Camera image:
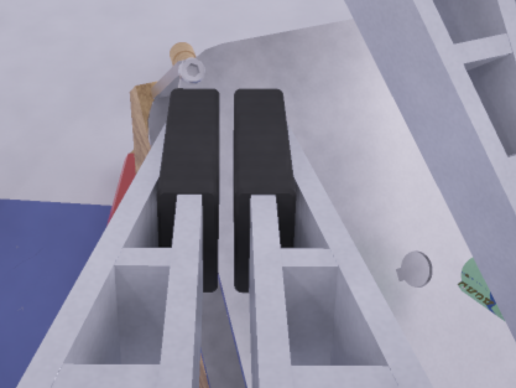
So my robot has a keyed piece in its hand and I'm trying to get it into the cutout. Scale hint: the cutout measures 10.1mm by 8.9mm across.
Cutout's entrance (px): (416, 269)
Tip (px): (476, 272)
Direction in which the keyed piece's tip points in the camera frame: [-0.26, -0.13, 0.96]
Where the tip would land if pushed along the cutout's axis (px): (423, 273)

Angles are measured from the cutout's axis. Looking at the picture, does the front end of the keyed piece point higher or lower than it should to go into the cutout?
higher

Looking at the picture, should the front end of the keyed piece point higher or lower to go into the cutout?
lower

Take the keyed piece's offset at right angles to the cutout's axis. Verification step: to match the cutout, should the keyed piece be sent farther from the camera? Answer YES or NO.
NO

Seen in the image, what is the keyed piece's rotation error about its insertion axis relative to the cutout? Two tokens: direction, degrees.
anticlockwise 26

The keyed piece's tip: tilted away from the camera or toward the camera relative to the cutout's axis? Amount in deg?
2° away
